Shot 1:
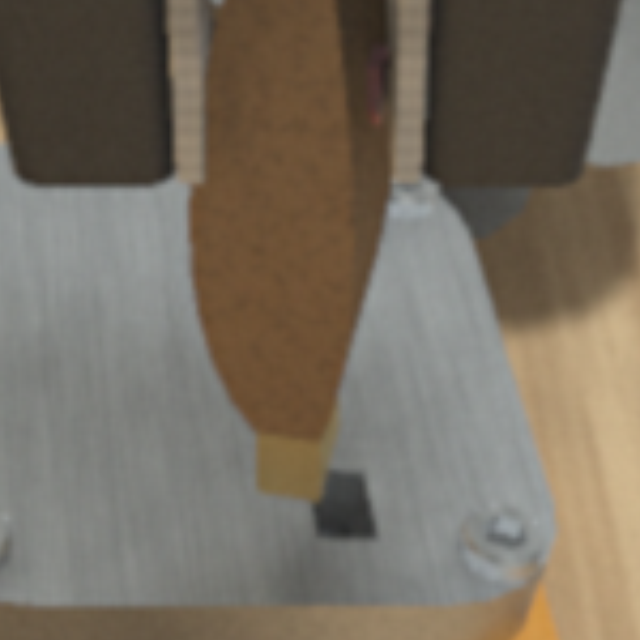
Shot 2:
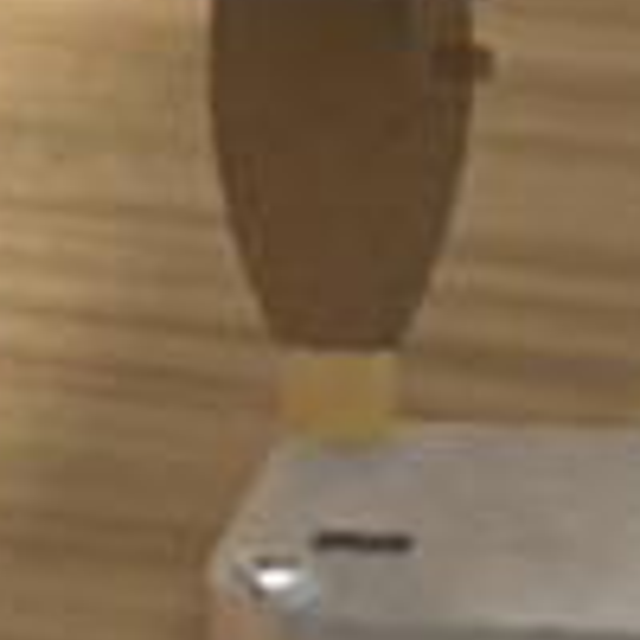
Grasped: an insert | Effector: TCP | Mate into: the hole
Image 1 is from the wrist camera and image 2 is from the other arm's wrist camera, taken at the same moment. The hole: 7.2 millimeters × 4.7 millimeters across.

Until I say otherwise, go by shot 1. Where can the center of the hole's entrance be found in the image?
(340, 503)
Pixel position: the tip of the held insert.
(298, 464)
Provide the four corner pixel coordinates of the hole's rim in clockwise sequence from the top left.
(303, 469), (363, 470), (379, 538), (317, 538)
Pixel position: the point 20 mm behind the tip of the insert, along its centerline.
(298, 253)
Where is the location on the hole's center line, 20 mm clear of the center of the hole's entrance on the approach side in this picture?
(389, 302)
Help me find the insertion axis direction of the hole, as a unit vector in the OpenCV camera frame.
[-0.16, 0.75, 0.65]
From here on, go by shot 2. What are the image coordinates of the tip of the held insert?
(337, 436)
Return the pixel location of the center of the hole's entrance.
(362, 542)
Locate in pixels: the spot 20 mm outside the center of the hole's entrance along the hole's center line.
(364, 272)
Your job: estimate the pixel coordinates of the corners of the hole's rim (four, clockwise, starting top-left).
(318, 530), (414, 534), (407, 554), (309, 550)
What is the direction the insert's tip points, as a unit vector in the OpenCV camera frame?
[-0.02, 0.98, 0.20]
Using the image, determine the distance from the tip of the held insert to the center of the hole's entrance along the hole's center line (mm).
6.5
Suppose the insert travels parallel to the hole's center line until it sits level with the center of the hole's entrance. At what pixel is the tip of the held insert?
(337, 522)
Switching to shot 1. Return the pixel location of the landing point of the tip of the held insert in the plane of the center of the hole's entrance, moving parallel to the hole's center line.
(284, 527)
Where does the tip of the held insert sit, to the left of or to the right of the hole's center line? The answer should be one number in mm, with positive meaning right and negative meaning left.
-3.7
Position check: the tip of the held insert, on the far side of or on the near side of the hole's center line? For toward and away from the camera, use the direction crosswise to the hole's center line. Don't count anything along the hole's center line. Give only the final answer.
near side
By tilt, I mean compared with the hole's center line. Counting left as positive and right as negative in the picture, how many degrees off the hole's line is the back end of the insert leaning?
9°
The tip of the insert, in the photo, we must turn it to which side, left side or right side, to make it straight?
left
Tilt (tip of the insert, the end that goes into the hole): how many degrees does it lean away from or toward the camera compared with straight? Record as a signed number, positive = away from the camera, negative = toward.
3°
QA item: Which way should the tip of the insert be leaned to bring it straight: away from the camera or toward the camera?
The tip should be leaned 3° toward the camera.
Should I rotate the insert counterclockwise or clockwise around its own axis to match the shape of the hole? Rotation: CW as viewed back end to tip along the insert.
counterclockwise
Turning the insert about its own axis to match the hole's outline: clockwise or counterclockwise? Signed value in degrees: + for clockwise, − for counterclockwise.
-20
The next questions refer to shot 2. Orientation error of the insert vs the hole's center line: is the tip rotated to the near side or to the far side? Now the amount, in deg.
9 deg to the near side
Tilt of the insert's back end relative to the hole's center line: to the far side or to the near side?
far side
